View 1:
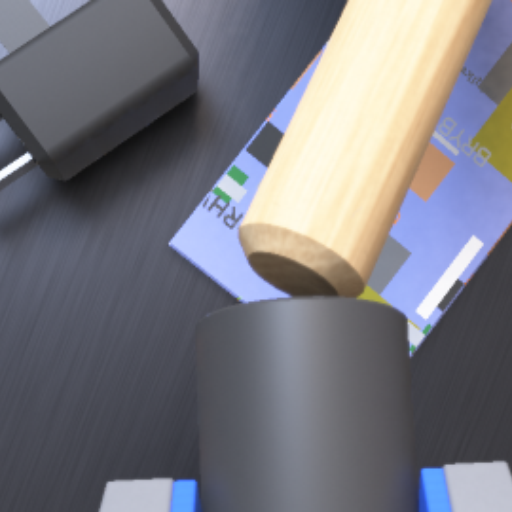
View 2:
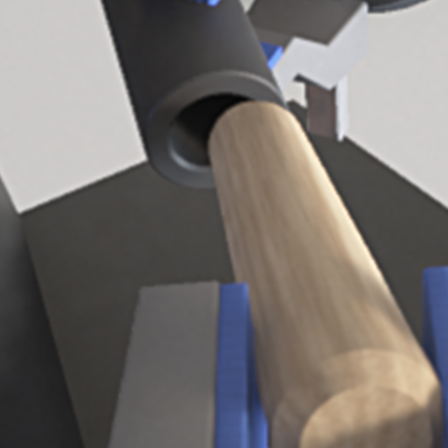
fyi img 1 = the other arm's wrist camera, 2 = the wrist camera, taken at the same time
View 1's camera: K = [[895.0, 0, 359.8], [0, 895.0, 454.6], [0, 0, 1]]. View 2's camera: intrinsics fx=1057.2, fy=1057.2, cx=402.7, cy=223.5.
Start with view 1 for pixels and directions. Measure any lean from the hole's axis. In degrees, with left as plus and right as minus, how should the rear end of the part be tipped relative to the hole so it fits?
+26°
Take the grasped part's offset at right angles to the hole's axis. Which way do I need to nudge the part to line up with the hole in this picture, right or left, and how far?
Right, 1 mm
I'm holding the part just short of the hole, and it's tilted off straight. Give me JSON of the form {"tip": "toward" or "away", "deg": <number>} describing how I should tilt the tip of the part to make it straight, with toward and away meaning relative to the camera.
{"tip": "away", "deg": 6}
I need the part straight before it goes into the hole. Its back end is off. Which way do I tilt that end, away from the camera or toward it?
Toward the camera.
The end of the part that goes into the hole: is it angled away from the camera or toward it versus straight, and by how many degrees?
Toward the camera, 6°
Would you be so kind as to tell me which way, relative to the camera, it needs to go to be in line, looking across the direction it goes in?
Away from the camera
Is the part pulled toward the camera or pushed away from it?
pulled
